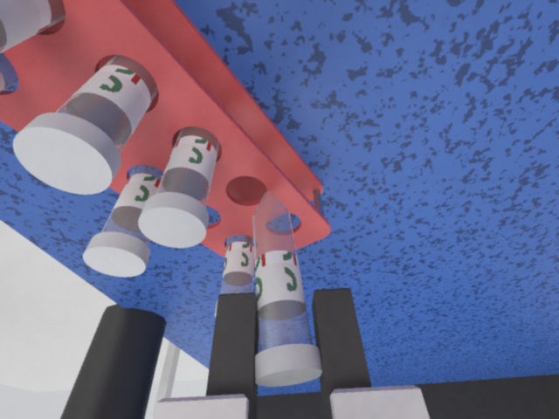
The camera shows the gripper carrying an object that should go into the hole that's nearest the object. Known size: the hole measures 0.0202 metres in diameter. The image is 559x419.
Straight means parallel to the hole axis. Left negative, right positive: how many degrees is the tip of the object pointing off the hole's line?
-4°
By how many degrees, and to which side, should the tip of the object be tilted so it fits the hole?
4° to the right
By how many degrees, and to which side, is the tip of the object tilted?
4° to the left
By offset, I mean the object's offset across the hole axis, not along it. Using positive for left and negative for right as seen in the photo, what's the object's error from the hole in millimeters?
-10.7 mm
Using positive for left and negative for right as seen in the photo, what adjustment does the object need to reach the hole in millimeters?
+10.7 mm
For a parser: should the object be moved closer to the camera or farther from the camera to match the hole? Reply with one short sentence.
It should be moved farther from the camera.
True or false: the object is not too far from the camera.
True
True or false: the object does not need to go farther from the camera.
False
